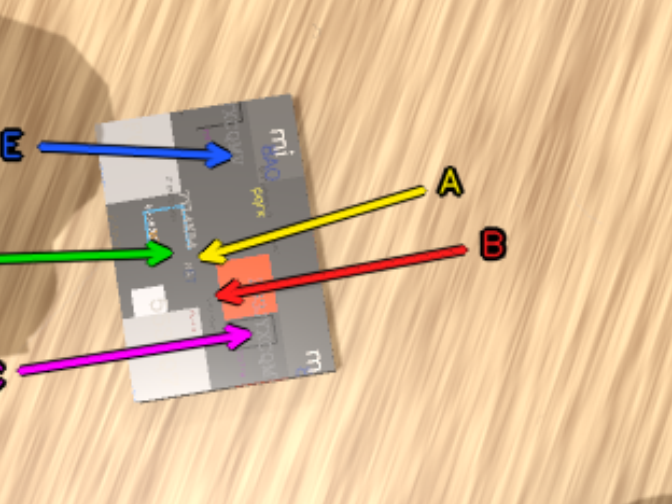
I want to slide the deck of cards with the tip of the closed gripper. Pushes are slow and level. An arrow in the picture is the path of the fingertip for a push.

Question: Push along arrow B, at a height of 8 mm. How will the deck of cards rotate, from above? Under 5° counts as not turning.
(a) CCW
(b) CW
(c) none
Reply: b
